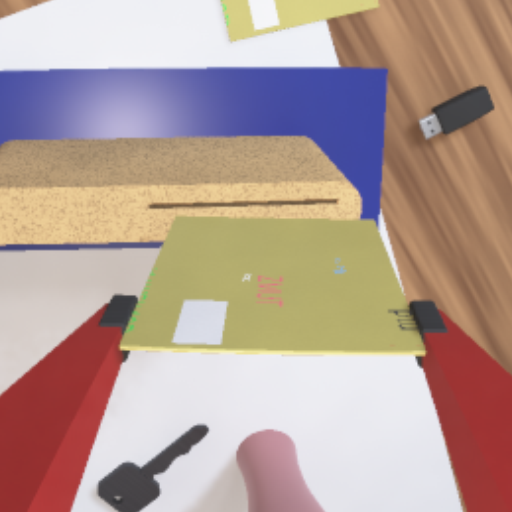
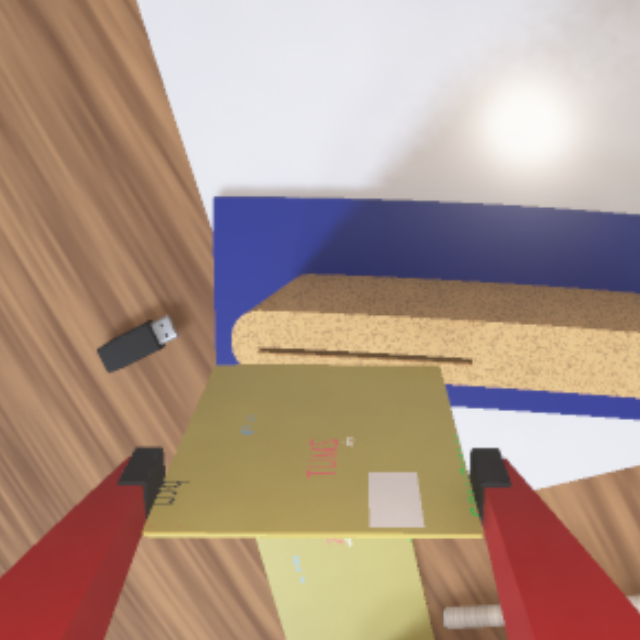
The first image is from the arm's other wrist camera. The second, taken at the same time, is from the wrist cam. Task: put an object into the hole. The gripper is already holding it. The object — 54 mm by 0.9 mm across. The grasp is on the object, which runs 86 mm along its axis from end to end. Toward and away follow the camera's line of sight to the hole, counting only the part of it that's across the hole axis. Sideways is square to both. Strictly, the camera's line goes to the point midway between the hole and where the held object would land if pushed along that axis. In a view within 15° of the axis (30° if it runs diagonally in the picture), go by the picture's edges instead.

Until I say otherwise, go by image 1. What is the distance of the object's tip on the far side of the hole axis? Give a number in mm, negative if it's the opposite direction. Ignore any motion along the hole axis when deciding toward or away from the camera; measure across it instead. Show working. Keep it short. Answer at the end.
Image 1: tip at (275, 219), hole at (244, 204)
Image 2: tip at (327, 366), hole at (363, 355)
Let g be the gap along the axis, d the offset away from image 1's camera, and s the offset to the right in image 1
s ≈ 5.9 mm
In image 1 it looks 7.0 mm out along the axis: 0.33 g + 0.94 d - 0.04 s = 7.0
In image 2 it looks 7.1 mm out along the axis: 0.29 g - 0.51 d + 0.81 s = 7.1
Solving: g = 13.3 mm, d = 3.0 mm
Answer: 3.0
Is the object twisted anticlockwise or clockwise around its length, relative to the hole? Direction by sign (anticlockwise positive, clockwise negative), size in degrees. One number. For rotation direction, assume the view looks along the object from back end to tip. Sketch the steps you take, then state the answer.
Across its tip, its midline runs from (180, 217) to (369, 221)
Matched to the hole, that would run from (180, 217) to (369, 221)
So it's rolled about 0°
Answer: 0
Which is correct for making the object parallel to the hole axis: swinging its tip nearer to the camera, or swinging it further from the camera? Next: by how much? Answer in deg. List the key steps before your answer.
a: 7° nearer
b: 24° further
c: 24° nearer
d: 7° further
Tip at (275, 219)
50 mm back along its center line: (273, 282)
If it were straight, that would be at (313, 293)
The difference has a component of 25.0 px nearer to the camera
At about 4.17 px/mm, that's 25.0 / 4.17 = 6.0 mm
Its back end leans asin(6.0 / 50) = 7° that way, so its tip points further from the camera
Answer: a
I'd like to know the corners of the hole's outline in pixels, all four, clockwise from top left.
(151, 204), (334, 199), (333, 204), (152, 209)
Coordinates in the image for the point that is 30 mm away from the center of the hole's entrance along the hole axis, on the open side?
(260, 240)
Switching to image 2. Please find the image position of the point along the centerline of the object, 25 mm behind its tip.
(323, 401)
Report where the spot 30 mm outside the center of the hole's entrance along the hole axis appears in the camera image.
(341, 387)
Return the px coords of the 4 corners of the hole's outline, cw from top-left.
(262, 347), (468, 358), (467, 363), (263, 352)
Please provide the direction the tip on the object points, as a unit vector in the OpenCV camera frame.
[-0.04, -0.42, 0.90]
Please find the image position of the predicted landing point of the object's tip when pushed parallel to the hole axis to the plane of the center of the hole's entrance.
(337, 353)
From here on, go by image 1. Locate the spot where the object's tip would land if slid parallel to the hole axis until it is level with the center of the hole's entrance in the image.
(267, 204)
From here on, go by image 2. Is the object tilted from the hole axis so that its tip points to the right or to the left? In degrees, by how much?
10° left
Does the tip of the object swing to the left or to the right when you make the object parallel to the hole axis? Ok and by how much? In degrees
10° right
